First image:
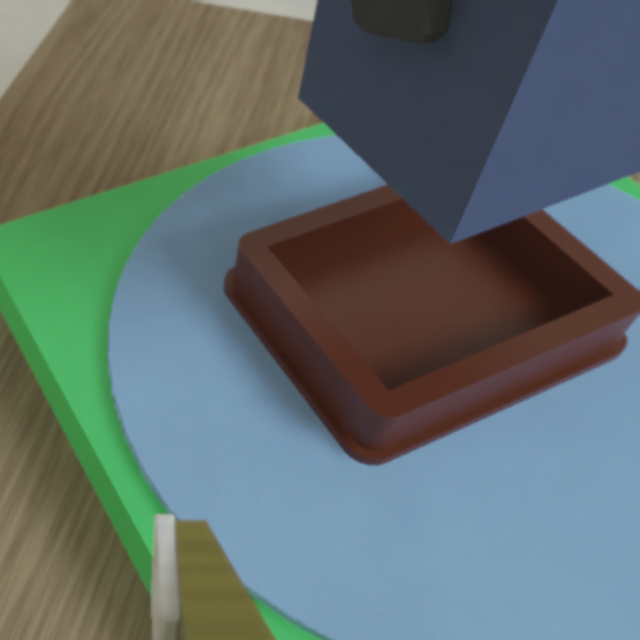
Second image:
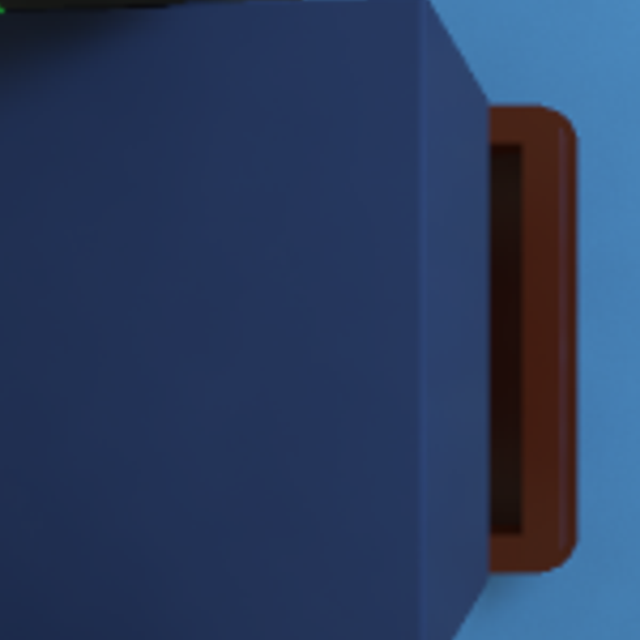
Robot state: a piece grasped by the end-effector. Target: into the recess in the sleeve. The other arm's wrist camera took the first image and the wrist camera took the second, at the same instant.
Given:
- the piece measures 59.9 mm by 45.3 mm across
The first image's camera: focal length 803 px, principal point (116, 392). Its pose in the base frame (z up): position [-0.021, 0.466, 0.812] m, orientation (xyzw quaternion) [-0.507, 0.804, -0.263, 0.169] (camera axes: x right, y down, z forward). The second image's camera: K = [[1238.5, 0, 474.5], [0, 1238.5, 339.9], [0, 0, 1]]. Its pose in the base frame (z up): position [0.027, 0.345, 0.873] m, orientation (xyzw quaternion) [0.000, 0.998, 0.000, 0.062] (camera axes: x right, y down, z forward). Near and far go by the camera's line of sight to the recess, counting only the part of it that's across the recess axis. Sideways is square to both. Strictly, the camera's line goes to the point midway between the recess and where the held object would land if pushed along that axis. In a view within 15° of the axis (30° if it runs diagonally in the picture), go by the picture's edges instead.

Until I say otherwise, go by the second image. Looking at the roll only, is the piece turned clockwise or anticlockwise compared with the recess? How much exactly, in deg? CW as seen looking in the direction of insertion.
0°
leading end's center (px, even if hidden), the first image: (497, 122)
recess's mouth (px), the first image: (435, 270)
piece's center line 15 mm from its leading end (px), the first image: (530, 48)
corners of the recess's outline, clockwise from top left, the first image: (266, 246), (473, 173), (614, 294), (388, 390)
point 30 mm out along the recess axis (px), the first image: (484, 160)
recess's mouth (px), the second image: (376, 339)
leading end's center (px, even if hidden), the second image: (311, 340)
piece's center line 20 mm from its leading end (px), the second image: (265, 340)
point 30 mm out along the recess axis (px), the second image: (331, 339)
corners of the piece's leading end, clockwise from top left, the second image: (144, 112), (485, 104), (485, 576), (144, 568)
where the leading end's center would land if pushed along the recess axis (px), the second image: (373, 340)
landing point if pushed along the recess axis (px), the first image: (433, 268)
